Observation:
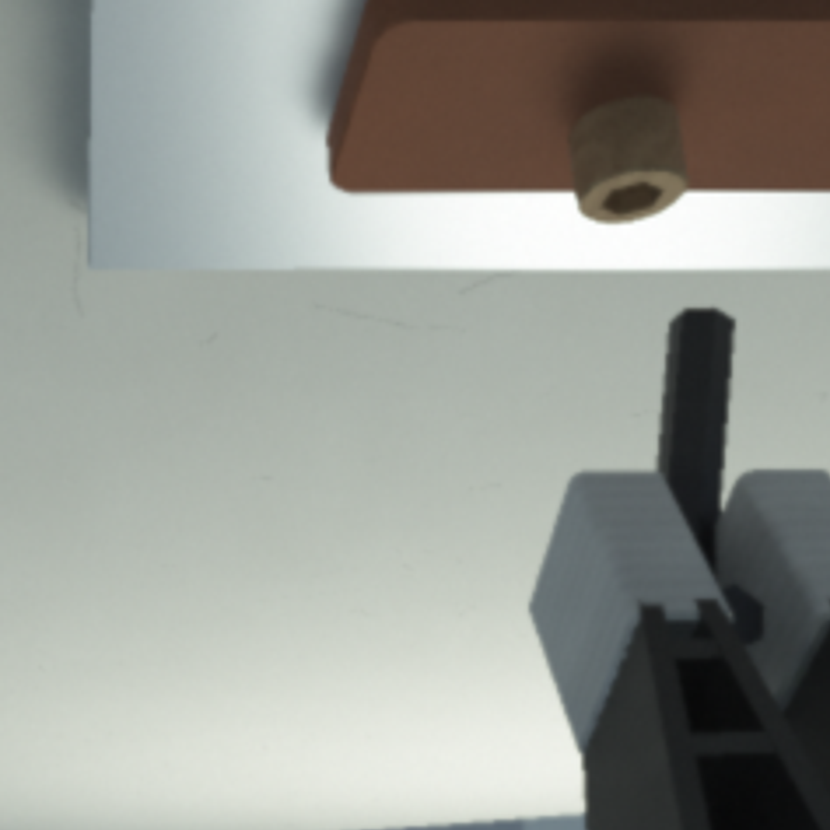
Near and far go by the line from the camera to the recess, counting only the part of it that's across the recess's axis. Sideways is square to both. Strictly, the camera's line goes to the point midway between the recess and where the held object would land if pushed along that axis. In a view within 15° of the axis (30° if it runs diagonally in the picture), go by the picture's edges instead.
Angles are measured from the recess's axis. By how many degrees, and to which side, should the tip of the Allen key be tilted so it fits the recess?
11° to the left

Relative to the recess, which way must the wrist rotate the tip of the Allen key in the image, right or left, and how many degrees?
Left, 11 degrees

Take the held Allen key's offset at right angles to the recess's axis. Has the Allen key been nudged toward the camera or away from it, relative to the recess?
Away from it

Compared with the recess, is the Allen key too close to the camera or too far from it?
Too far

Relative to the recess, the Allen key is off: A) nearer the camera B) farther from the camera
B

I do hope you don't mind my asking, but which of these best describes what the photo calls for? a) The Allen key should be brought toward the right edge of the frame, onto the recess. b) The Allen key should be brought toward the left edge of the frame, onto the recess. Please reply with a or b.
b
